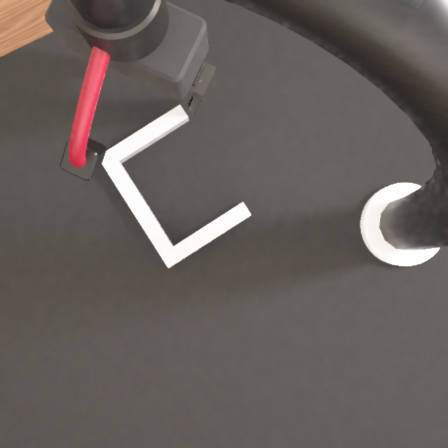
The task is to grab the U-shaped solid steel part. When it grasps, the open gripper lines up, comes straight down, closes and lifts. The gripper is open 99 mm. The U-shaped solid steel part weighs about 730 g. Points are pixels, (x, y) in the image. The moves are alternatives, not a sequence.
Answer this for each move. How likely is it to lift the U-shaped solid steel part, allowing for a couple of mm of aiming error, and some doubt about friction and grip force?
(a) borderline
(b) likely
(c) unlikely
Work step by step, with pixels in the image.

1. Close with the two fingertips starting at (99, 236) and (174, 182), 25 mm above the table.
Way in: clear.
Between the pads: nothing. They close 8 mm short of it.
Answer: c

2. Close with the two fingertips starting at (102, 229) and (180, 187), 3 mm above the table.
Way in: clear.
The fingers overlap it by 15 mm from their tips.
Width at the pads: 17 mm
Once gripped, the pads press on it head-on.
Weight: about 730 g
Center of mass: (163, 194), 30 mm horizontally from the middle of where it's gripped
The pads can hold that.
Answer: b
